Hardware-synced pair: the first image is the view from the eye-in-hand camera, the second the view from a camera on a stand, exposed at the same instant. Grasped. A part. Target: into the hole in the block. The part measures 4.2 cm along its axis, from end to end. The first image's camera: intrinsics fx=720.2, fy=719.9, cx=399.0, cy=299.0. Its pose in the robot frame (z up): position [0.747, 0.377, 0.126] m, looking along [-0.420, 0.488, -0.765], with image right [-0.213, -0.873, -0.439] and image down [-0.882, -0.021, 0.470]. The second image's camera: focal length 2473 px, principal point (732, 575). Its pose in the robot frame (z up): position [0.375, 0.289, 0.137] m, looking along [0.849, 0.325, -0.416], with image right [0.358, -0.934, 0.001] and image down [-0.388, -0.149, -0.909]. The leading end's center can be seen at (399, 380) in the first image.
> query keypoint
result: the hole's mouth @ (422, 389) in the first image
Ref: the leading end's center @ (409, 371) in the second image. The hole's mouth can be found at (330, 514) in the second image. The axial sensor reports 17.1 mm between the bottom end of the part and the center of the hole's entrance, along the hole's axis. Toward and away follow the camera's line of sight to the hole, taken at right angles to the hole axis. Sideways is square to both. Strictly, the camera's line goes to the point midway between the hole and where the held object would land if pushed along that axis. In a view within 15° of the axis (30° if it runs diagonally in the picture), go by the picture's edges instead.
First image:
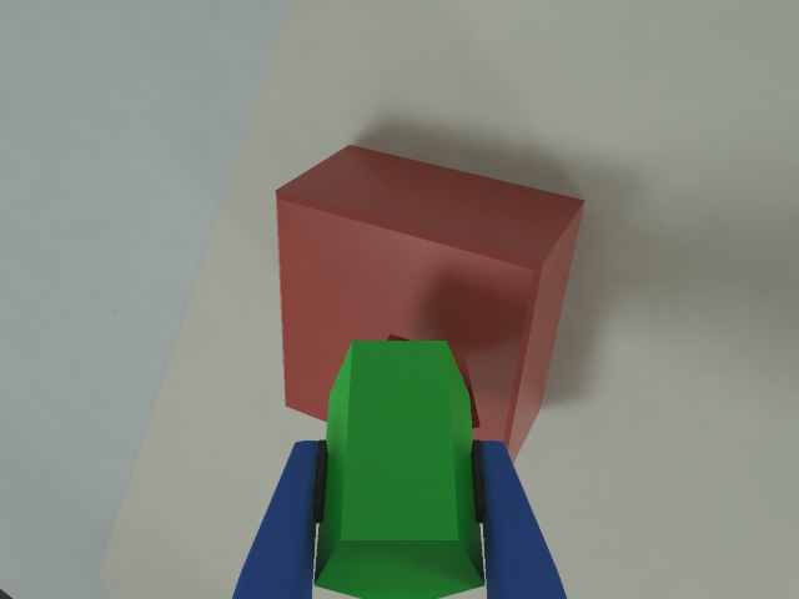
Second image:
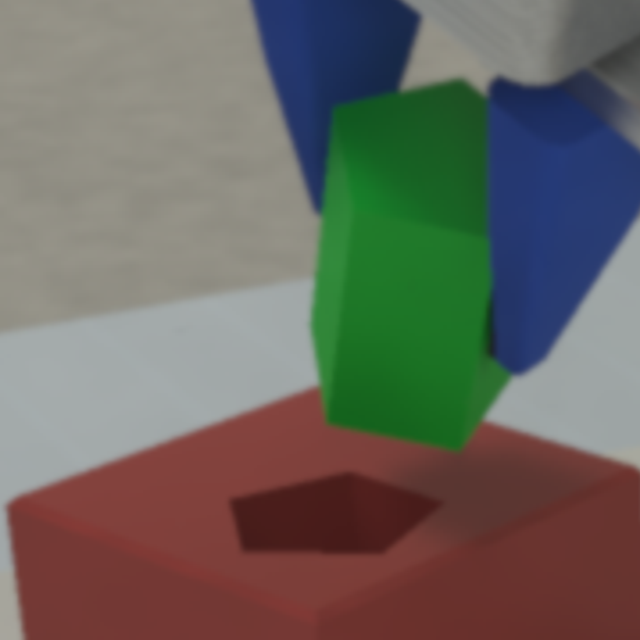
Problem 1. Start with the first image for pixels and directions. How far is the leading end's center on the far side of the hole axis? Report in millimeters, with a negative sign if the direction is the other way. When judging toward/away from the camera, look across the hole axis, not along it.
-15

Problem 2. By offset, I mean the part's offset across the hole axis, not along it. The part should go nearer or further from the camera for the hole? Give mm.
Further, 15 mm.

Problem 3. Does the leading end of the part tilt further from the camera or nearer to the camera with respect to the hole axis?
nearer

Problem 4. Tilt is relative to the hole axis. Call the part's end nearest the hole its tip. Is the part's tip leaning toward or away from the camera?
It's leaning toward the camera.

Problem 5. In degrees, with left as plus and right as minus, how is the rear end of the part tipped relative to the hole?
-30°
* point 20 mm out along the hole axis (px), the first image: (385, 441)
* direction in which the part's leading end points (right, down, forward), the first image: [0.00, -0.72, 0.69]
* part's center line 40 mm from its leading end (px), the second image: (441, 165)
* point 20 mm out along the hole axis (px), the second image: (320, 380)
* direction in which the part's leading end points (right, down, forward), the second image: [-0.21, 0.60, 0.77]
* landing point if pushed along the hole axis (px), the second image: (415, 483)
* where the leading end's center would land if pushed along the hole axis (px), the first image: (432, 338)
